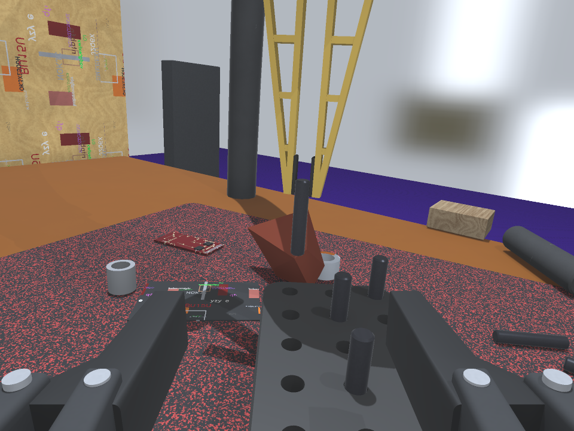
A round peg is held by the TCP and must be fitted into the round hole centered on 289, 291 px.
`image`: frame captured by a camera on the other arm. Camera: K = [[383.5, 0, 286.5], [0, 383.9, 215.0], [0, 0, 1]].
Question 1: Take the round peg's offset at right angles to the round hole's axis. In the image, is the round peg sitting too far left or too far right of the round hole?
Right

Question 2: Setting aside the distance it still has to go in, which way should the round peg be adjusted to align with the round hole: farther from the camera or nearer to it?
Nearer
